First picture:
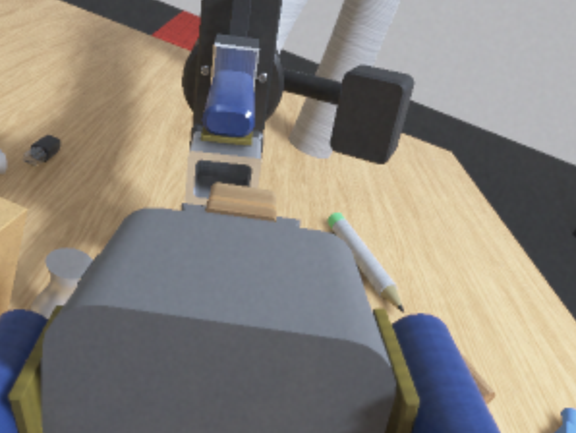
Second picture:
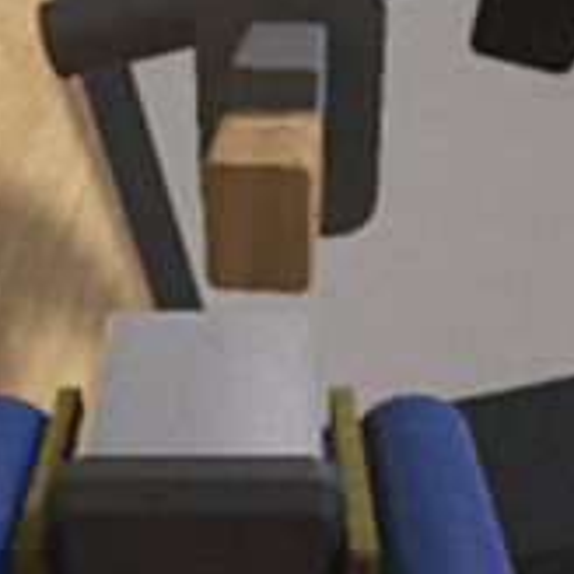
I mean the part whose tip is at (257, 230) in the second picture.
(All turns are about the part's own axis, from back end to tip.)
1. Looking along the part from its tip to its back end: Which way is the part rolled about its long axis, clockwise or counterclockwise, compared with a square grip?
counterclockwise
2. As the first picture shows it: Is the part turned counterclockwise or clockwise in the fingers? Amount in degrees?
clockwise, 7 degrees
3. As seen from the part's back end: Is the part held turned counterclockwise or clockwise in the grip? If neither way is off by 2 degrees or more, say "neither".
clockwise
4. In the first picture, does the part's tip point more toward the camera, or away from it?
away
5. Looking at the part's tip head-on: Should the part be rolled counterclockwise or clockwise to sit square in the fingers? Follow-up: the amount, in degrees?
clockwise, 7 degrees
